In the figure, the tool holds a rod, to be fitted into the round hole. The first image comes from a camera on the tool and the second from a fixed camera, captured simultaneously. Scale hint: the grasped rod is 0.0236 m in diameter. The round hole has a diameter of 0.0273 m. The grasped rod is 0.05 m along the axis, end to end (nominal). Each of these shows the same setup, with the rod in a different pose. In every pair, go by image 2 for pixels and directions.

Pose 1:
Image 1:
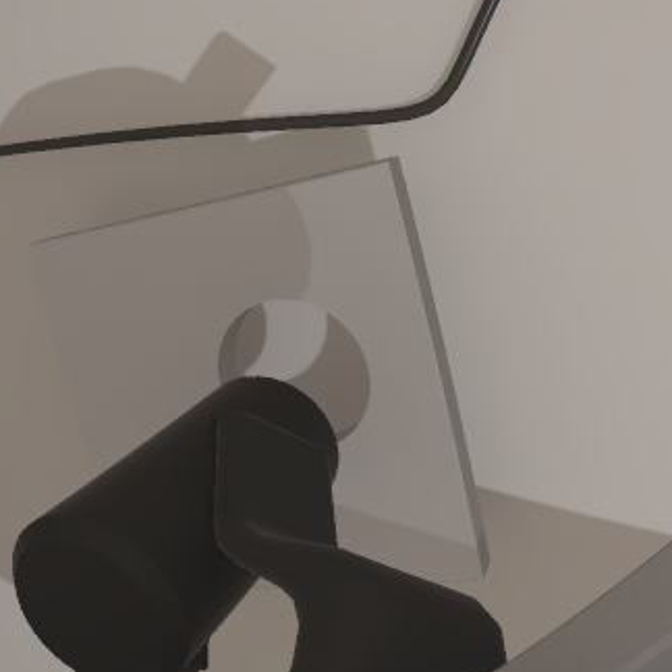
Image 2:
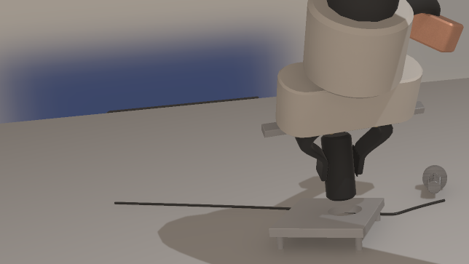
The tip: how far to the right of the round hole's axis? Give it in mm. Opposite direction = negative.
-2
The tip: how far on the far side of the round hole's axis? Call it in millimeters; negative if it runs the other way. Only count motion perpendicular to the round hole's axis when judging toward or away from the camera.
-6
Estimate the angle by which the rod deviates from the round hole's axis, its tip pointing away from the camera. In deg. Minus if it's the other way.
-0.5
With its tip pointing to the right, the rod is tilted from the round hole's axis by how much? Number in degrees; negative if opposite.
-0.1

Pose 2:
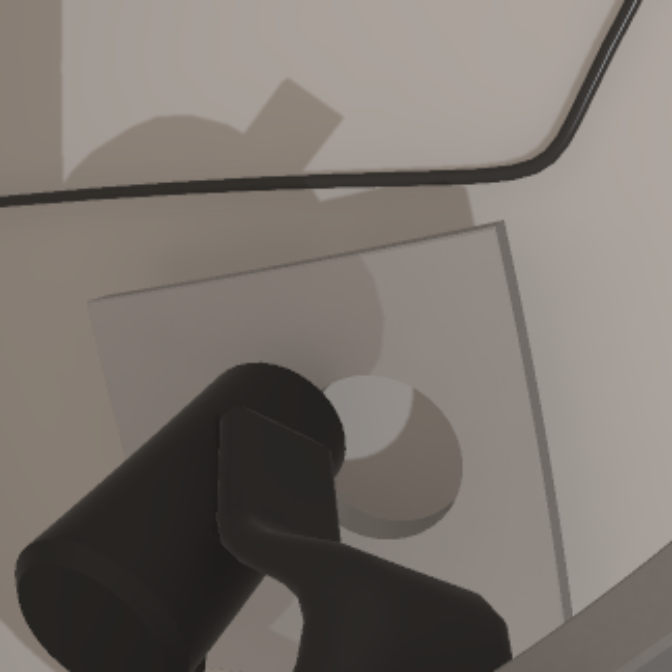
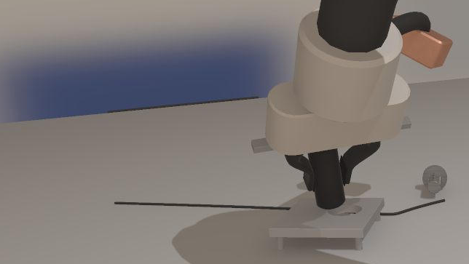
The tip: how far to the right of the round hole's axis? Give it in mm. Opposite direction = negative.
-10
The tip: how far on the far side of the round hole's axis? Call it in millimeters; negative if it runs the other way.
12
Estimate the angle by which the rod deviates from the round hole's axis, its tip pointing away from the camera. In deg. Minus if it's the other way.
9.1
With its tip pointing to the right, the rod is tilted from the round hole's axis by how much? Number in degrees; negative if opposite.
3.7

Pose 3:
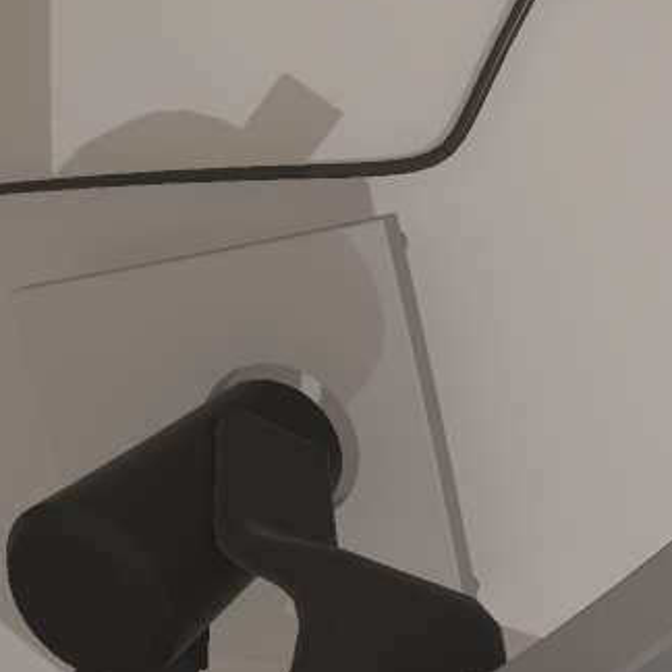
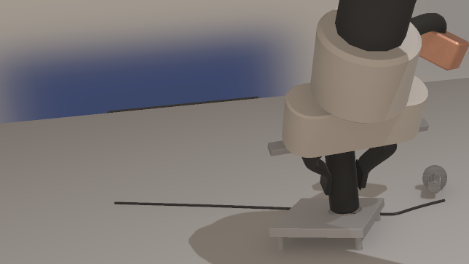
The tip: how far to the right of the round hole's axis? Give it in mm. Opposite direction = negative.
0
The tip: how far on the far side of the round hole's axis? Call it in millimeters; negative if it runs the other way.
0
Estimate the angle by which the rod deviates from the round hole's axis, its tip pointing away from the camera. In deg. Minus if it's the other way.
0.0
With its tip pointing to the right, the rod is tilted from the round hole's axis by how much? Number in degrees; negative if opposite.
0.0

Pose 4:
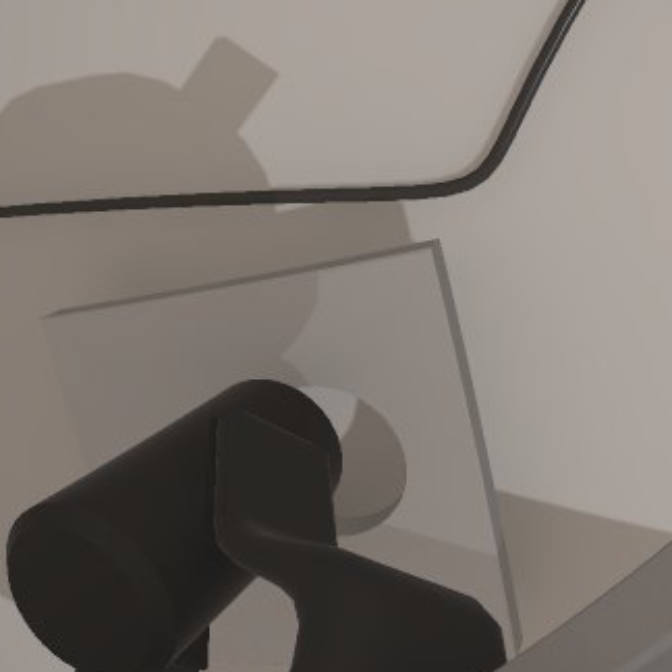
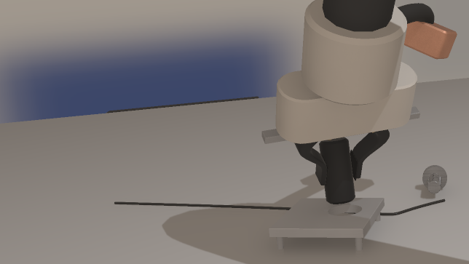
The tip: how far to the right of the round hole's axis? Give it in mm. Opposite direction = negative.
-2
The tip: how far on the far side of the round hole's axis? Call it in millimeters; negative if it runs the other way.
7
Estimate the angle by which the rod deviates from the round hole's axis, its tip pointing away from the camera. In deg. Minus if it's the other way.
-3.5
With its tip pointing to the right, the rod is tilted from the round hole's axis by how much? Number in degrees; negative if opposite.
1.8
